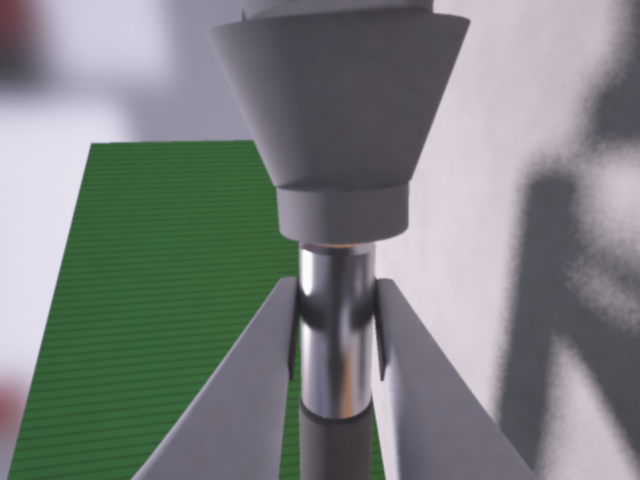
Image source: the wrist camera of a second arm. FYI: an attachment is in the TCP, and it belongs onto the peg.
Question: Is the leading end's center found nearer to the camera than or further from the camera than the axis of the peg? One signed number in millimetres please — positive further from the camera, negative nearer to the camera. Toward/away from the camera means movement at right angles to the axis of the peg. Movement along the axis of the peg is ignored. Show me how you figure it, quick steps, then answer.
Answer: Leading end at [343, 227], peg at [337, 237]
Gap along the axis ≈ 8.9 mm
Pushed straight on, it lands at [343, 261]
Its miss has a component of 23.0 px nearer to the camera
Scale that way ≈ 1.04 px/mm
Offset = 23.0 / 1.04 = 22.1 mm
Answer: -22.1
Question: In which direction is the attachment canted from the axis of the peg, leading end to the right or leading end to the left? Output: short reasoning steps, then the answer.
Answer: Leading end at [343, 227]
30 mm back along its center line: [339, 99]
If it were straight, that would be at [345, 99]
The difference has a component of 5.8 px to the left
At about 4.38 px/mm, that's 5.8 / 4.38 = 1.3 mm
Its rear end leans asin(1.3 / 30) = 2° that way, so its leading end points to the right
Answer: Right
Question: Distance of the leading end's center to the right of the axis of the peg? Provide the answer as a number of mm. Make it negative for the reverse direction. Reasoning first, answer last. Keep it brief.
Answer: Leading end at [343, 227], peg at [337, 237]
Gap along the axis ≈ 8.9 mm
Pushed straight on, it lands at [343, 261]
Its miss has a component of 6.1 px to the right
Scale that way ≈ 3.53 px/mm
Offset = 6.1 / 3.53 = 1.7 mm
Answer: 1.7
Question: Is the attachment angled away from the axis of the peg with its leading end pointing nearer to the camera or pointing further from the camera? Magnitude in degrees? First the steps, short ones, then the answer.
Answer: If it were straight, the attachment would be seen about 76° from end-on
It's seen about 76° from end-on
Its rear end leans 76 - 76 = 0°
Answer: 0°
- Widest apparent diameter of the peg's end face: 65 px
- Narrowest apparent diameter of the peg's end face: 17 px
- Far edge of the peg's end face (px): [337, 229]
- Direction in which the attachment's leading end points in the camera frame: [0.04, 0.97, 0.26]
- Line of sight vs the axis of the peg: 75°
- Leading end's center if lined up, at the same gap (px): [337, 209]
